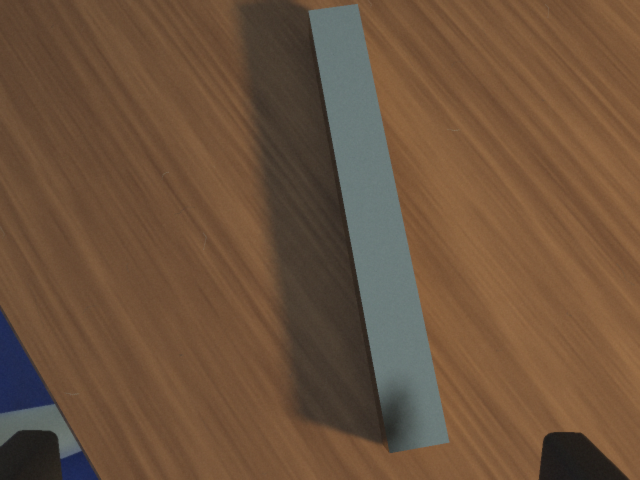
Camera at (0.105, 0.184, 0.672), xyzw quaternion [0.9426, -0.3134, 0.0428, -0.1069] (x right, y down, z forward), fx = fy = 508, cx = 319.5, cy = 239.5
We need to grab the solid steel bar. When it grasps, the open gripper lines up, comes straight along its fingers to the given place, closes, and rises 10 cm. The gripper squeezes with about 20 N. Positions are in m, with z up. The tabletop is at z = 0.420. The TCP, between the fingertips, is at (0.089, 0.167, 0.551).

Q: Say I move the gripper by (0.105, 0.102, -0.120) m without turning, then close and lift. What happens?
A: It swings in the fingers, since they grip too far from its center of mass.

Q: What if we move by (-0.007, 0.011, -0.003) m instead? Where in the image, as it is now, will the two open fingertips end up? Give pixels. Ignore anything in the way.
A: (16, 440) and (481, 442)

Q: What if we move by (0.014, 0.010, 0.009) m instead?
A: (75, 388) and (576, 391)
